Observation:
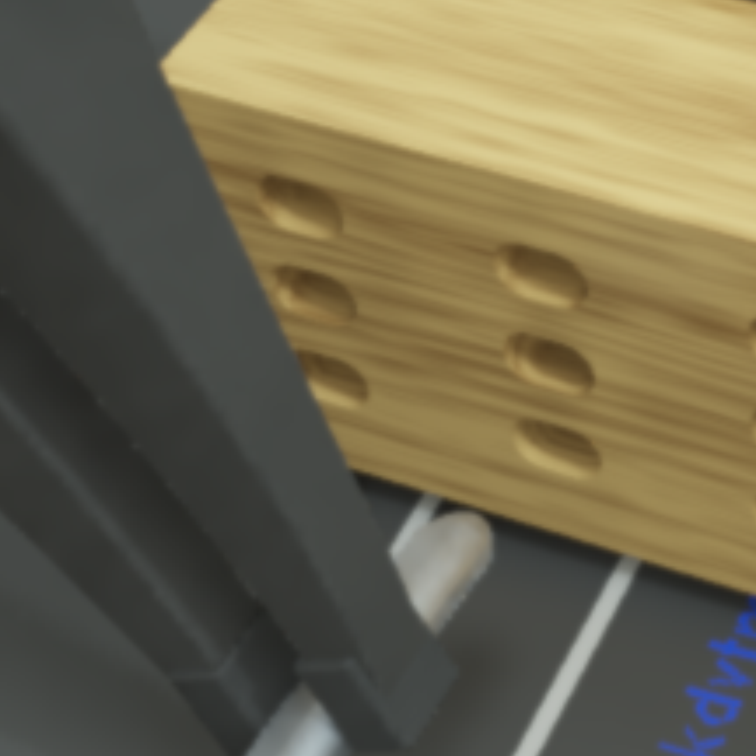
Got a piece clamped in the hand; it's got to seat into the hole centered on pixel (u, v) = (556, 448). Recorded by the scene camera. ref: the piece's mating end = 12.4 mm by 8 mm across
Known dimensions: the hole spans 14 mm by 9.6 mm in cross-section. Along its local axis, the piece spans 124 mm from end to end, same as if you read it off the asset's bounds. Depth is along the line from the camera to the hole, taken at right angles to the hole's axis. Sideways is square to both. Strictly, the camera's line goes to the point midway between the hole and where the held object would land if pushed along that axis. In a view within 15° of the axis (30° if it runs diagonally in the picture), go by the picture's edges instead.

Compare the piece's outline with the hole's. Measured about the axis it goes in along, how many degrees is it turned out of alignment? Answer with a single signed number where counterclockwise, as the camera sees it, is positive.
+29 degrees
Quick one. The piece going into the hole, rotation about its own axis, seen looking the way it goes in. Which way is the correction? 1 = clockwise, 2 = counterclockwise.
1
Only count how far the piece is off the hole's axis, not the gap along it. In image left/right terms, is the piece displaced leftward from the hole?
Yes
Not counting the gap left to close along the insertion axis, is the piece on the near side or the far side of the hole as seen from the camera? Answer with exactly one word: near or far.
near
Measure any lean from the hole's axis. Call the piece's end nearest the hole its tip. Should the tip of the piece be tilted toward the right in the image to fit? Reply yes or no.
no
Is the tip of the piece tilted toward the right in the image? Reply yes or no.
yes
